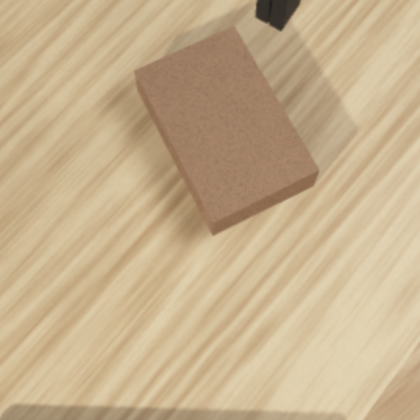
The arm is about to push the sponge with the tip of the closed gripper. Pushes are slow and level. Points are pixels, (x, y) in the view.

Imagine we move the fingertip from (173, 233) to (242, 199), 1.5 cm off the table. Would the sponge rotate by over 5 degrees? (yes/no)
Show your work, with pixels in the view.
In the view, it goes mostly right.
The center of mass is at (223, 128).
The push's line passes below the center of mass.
Pushing right, below the center of mass, turns it counterclockwise.
Answer: yes
